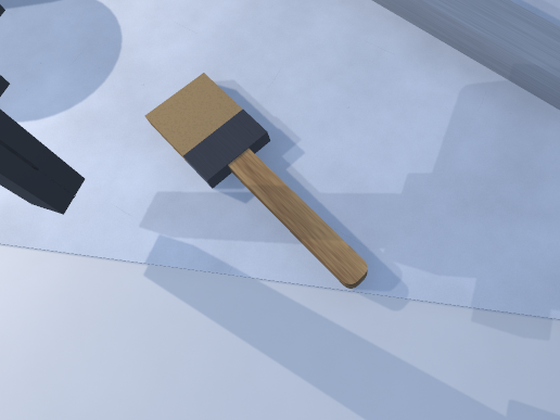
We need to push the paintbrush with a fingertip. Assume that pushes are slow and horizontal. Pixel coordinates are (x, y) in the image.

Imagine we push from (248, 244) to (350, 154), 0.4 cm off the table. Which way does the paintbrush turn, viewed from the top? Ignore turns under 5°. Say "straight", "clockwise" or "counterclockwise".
counterclockwise
